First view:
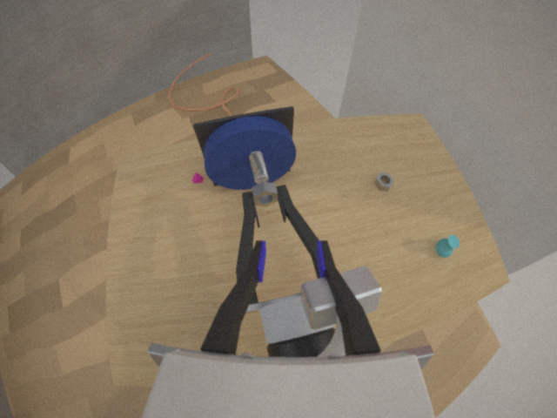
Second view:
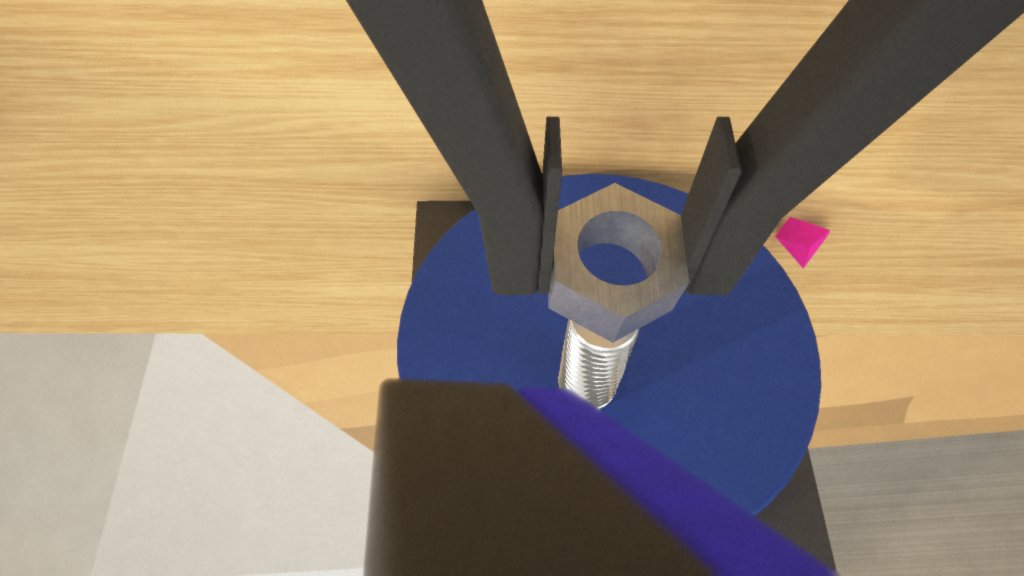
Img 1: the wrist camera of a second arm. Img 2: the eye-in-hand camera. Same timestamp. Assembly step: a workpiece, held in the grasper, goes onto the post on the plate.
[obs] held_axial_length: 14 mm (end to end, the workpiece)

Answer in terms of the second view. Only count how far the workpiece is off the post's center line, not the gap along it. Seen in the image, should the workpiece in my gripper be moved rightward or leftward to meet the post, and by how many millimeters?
Rightward, 1.5 mm
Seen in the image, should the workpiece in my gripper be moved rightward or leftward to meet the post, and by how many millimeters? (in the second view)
Rightward, 1.5 mm
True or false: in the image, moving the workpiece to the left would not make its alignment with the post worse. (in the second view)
False
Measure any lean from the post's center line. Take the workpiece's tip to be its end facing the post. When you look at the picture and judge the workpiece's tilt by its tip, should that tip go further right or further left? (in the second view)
The tip should go further right.
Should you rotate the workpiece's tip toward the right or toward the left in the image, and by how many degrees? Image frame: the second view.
Toward the right, 3.1°
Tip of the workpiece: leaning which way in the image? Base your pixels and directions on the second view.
Left
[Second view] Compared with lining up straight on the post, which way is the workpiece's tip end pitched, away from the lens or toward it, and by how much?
Away from the lens, 4.6°
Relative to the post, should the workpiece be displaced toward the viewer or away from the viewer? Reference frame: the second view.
Toward the viewer
